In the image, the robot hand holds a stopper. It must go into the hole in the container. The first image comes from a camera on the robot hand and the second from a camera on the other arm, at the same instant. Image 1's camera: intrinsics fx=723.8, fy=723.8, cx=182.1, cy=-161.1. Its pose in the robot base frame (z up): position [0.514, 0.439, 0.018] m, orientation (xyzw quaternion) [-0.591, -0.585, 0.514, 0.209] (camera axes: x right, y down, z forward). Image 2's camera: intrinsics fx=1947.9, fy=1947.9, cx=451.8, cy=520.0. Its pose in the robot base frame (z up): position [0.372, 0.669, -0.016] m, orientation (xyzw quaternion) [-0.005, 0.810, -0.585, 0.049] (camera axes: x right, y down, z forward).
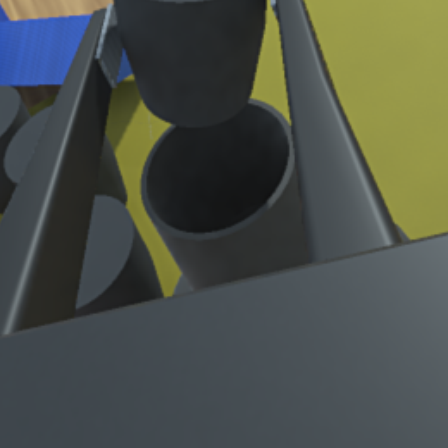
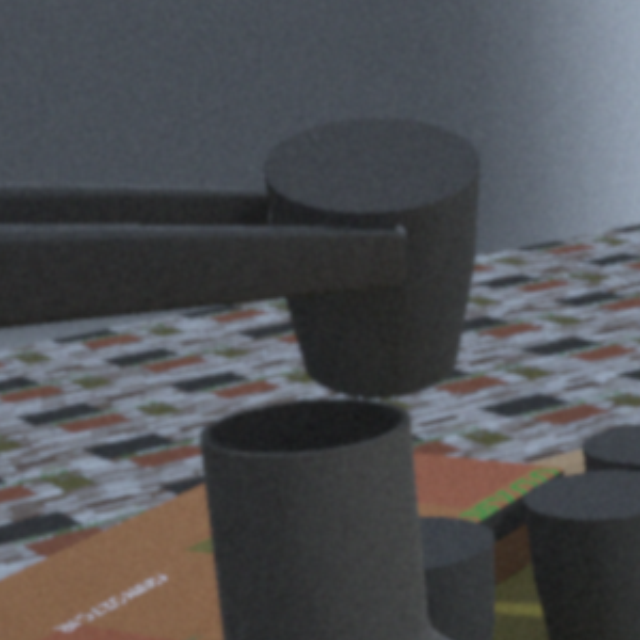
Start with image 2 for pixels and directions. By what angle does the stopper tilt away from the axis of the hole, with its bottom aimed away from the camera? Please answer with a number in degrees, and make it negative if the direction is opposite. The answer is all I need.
18
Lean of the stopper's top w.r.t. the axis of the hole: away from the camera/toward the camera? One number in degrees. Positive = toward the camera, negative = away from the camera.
18
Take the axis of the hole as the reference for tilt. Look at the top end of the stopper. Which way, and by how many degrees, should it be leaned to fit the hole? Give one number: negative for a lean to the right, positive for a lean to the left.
+2°
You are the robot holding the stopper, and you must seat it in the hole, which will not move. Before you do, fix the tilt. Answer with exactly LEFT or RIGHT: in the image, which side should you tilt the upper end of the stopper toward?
LEFT
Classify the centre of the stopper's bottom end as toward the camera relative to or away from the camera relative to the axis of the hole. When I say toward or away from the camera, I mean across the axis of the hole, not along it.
away
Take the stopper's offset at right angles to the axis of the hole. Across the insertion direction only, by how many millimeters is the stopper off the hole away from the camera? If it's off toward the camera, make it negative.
+1.7 mm
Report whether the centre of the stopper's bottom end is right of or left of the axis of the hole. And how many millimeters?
right, 12.6 mm
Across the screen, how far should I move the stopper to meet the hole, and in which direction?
12.6 mm to the left
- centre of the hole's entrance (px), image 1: (216, 161)
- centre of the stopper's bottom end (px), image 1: (196, 83)
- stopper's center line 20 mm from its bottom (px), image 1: (191, 6)
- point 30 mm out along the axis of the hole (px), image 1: (160, 51)
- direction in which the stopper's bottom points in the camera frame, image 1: [0.06, 0.91, 0.41]
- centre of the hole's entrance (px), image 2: (305, 425)
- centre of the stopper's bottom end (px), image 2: (380, 357)
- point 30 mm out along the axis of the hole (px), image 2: (285, 234)
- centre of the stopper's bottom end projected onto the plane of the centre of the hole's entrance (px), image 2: (385, 415)
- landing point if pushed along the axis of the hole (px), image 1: (211, 114)
